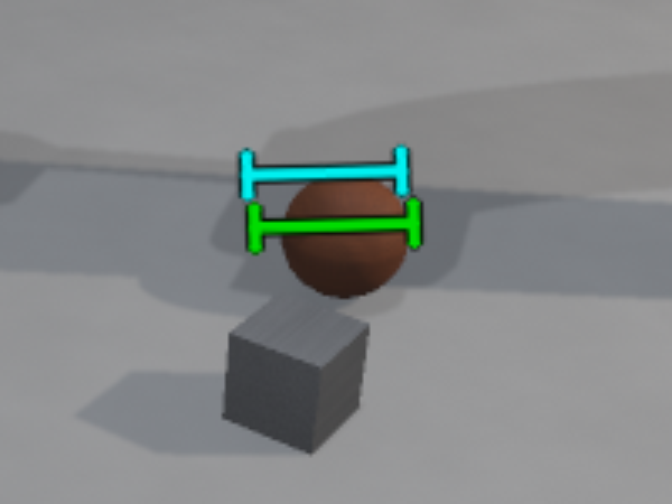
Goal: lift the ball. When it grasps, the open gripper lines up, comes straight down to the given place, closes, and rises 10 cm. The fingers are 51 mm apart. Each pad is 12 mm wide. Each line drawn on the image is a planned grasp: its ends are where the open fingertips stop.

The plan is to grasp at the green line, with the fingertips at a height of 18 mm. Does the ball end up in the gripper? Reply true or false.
true
